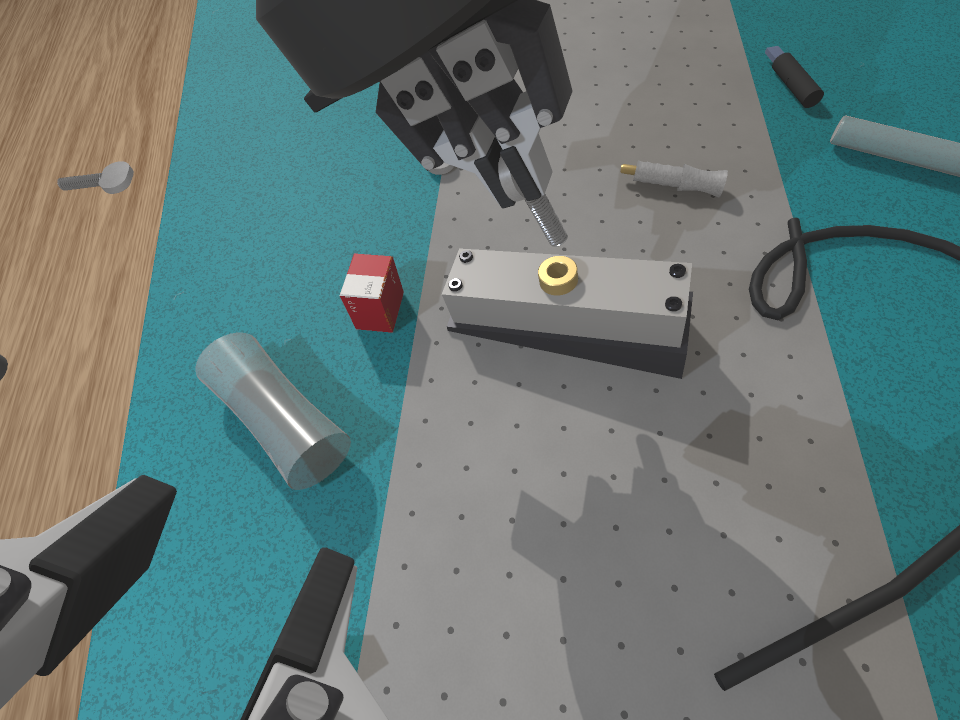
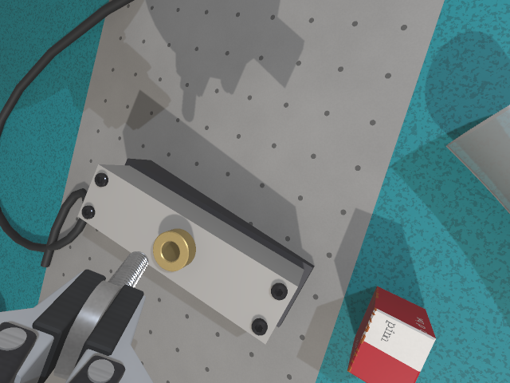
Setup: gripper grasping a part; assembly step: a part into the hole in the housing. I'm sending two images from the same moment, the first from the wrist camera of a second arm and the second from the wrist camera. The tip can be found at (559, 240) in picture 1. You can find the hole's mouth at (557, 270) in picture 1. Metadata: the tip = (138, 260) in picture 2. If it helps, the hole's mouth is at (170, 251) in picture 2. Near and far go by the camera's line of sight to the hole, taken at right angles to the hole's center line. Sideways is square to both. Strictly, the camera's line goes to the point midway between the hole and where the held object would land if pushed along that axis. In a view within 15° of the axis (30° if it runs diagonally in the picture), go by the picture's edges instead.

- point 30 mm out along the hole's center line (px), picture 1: (550, 218)
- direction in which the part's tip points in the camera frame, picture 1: [0.51, 0.59, 0.63]
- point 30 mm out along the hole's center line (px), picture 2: (121, 274)
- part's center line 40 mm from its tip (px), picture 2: (80, 343)
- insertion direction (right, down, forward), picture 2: [0.28, -0.04, 0.96]
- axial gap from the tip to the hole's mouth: 0.0183 m
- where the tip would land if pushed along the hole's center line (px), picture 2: (165, 248)
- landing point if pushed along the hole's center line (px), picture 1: (562, 270)
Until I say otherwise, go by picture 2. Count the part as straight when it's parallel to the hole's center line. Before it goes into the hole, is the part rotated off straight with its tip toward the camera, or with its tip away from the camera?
It's rotated with its tip away from the camera.
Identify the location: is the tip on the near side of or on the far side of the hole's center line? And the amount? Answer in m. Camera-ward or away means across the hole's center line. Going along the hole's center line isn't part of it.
far side, 0.0015 m
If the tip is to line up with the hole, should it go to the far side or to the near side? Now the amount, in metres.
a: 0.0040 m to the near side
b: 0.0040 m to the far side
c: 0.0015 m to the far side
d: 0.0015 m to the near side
d
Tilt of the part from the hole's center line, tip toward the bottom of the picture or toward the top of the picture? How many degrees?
up, 19°
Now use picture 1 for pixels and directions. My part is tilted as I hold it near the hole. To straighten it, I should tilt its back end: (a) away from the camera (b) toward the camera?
b
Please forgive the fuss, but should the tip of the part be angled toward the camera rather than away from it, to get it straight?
No
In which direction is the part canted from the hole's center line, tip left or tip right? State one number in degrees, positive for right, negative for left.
18
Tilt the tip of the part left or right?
Left
